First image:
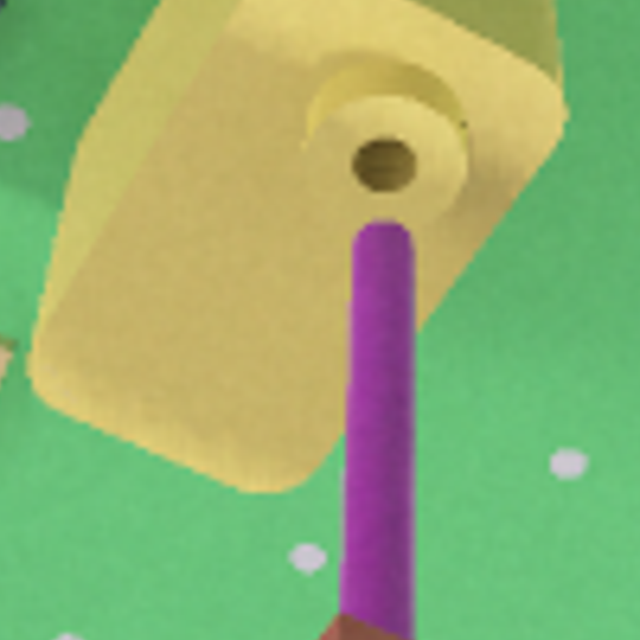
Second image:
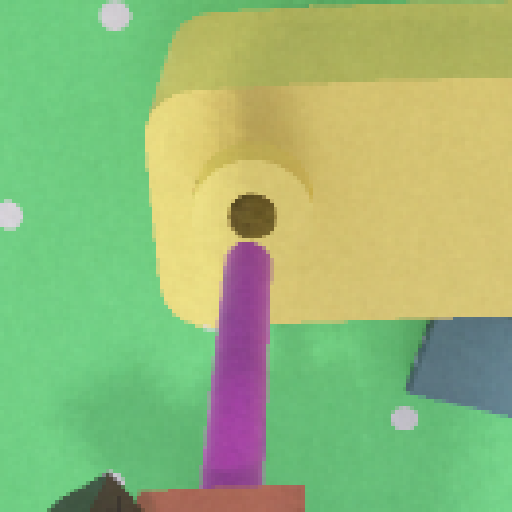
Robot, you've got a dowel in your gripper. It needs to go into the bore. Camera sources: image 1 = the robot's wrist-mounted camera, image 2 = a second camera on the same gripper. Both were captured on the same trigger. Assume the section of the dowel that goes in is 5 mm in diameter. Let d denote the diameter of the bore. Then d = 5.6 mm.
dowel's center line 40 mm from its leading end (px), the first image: [377, 573]
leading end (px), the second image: [247, 263]
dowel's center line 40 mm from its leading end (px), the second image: [233, 463]
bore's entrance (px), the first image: [385, 165]
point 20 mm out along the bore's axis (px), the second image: [247, 290]
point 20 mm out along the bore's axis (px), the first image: [382, 297]
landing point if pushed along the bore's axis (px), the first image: [385, 163]
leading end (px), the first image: [383, 245]
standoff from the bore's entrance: 13.0 mm
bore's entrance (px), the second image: [252, 216]
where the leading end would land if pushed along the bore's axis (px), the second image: [250, 217]

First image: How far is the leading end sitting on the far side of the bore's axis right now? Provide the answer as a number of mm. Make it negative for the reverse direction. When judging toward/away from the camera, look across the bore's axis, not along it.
-0.2

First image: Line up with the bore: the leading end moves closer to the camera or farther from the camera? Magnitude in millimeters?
farther, 0.2 mm
